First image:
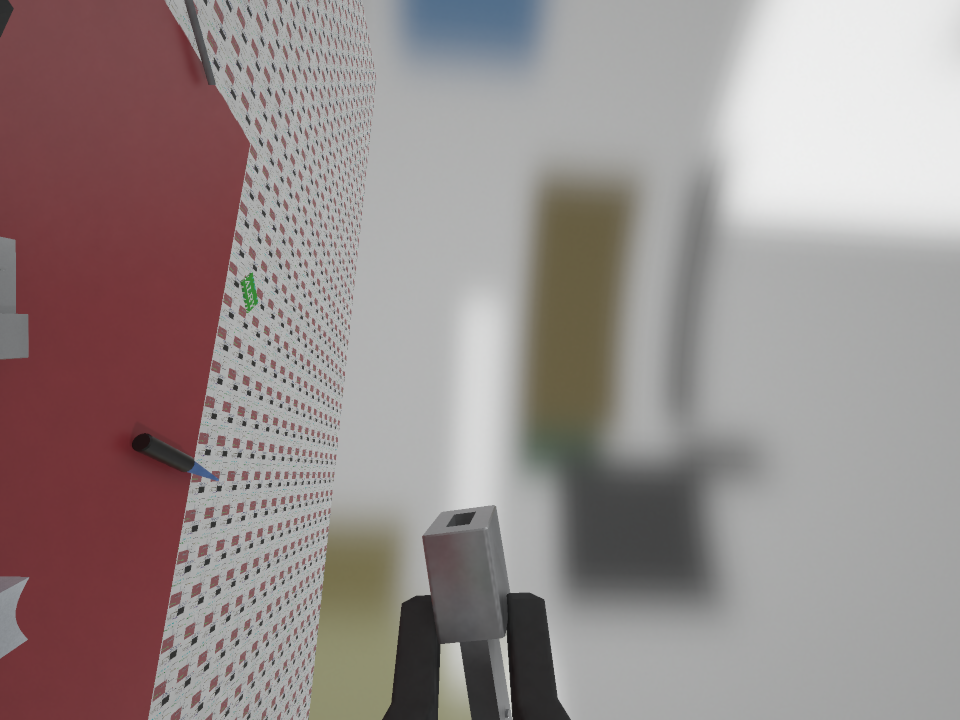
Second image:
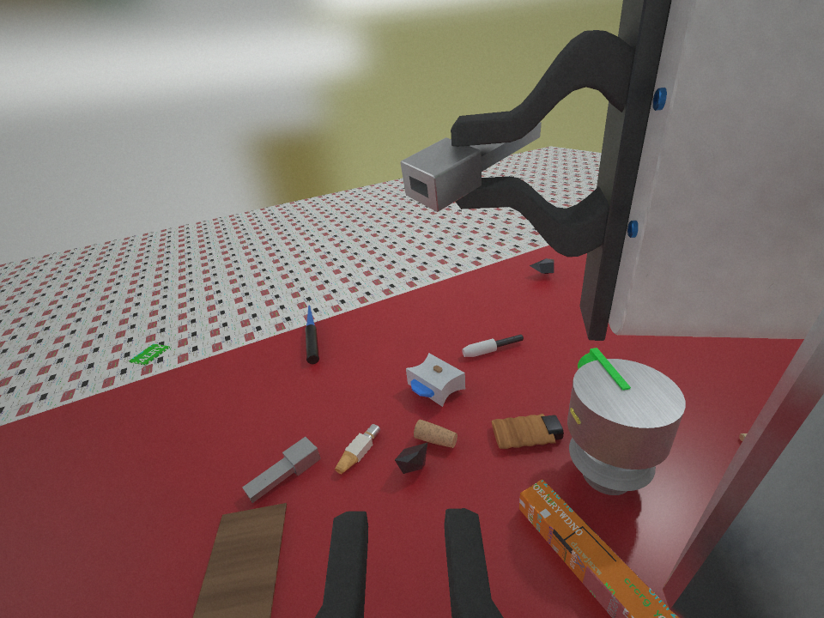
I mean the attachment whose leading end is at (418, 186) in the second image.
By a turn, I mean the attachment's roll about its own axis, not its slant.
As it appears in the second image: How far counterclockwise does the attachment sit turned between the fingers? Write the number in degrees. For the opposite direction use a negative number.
-9.1

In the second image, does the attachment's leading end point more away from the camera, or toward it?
toward
